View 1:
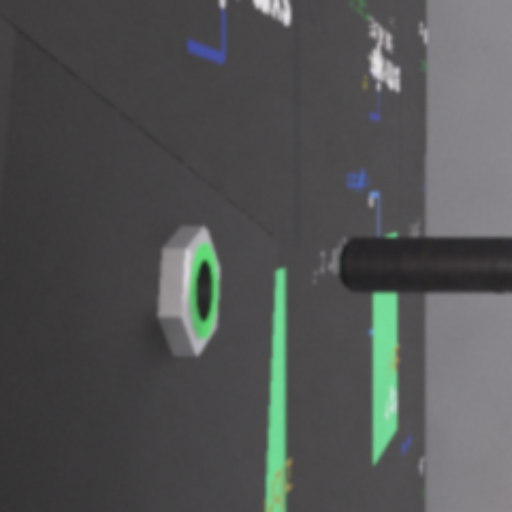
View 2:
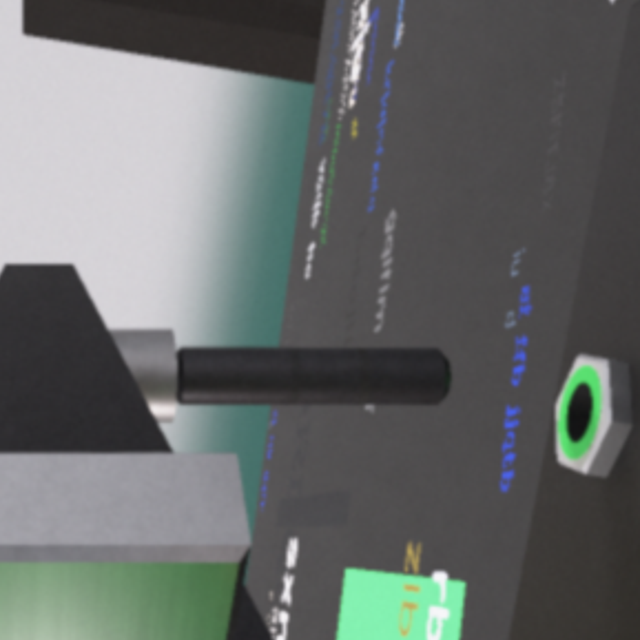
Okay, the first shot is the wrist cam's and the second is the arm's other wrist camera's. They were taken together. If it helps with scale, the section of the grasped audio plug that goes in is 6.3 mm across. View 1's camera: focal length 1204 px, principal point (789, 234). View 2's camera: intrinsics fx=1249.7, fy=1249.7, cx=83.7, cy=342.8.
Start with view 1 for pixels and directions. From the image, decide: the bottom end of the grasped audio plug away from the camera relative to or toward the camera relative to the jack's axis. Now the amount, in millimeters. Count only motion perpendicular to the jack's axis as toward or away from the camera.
2 mm away
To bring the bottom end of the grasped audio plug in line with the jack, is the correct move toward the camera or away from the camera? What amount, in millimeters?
2 mm toward
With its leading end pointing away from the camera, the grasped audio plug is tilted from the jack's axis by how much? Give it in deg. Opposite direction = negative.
+9
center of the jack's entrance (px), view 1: (204, 290)
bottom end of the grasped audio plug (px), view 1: (345, 264)
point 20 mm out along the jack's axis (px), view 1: (398, 290)
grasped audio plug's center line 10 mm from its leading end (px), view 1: (436, 265)
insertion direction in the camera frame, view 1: [-0.98, -0.01, -0.20]
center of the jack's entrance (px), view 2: (579, 412)
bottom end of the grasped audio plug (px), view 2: (444, 376)
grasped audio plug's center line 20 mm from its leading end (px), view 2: (263, 376)
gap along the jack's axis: 14 mm
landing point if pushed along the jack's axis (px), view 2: (570, 397)
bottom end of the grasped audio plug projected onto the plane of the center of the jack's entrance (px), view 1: (209, 264)
